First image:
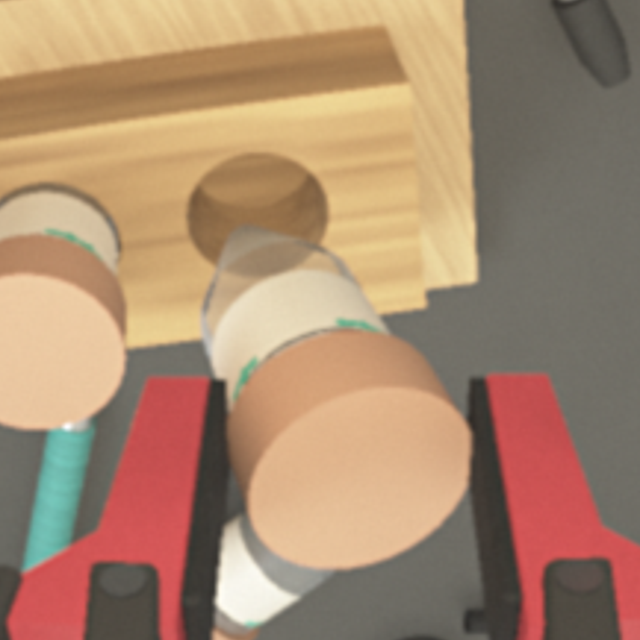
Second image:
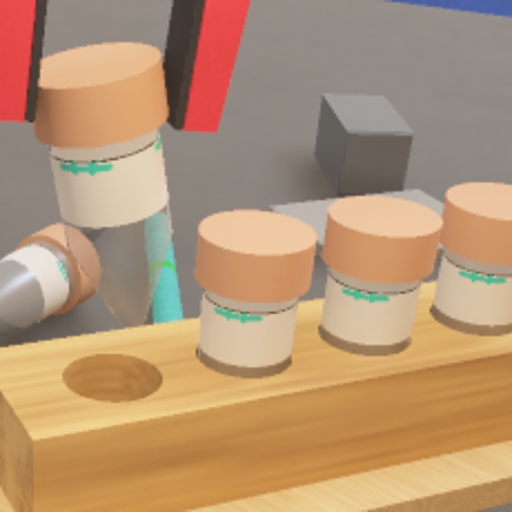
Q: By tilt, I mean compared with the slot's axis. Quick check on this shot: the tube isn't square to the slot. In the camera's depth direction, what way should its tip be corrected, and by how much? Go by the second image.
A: Toward the camera, 3°
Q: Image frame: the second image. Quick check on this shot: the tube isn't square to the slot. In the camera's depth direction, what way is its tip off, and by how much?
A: Away from the camera, 3°
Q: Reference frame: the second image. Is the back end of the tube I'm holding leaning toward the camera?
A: Yes.
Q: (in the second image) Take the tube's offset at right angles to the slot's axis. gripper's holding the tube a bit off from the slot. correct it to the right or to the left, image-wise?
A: to the left
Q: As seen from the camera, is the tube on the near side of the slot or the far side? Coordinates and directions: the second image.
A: near
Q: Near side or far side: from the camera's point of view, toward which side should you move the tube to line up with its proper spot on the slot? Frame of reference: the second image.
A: Far side
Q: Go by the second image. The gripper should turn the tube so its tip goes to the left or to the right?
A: So the tip goes to the left.
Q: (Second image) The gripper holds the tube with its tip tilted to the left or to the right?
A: The tip is tilted to the right.
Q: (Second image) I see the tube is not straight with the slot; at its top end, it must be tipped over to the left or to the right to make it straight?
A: It must be tipped to the right.
